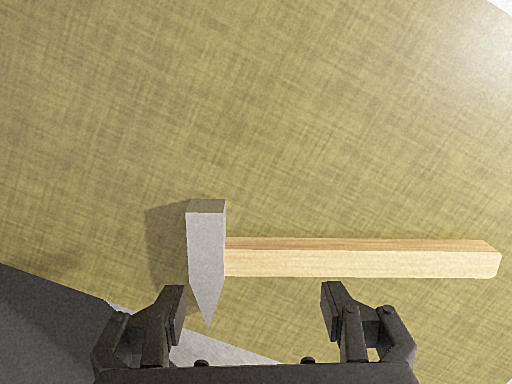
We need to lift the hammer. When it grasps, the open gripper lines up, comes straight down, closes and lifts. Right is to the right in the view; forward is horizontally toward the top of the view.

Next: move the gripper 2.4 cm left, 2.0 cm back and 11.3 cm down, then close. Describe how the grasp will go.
It's held firmly, and lifts cleanly.

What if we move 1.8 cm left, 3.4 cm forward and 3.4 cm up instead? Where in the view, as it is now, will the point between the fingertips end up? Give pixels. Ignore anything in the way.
(202, 277)

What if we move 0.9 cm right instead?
(271, 295)
